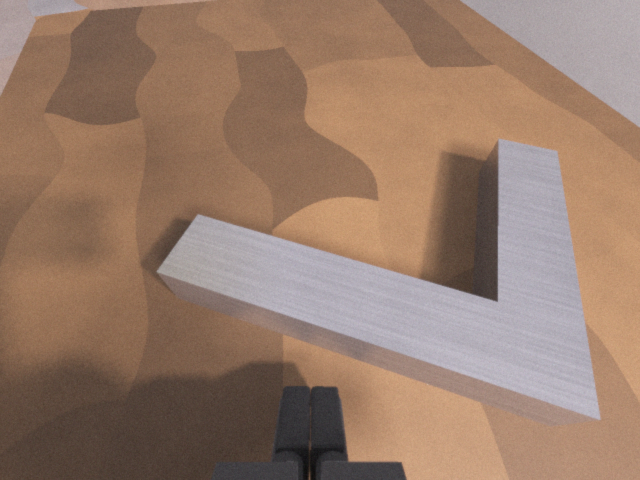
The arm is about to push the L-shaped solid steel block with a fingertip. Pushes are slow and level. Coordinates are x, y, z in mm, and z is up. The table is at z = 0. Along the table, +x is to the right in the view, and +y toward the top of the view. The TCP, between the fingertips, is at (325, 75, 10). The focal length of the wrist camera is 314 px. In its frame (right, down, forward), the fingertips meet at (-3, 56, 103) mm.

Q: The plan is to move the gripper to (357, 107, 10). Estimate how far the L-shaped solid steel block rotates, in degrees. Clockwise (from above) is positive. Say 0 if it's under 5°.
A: 0
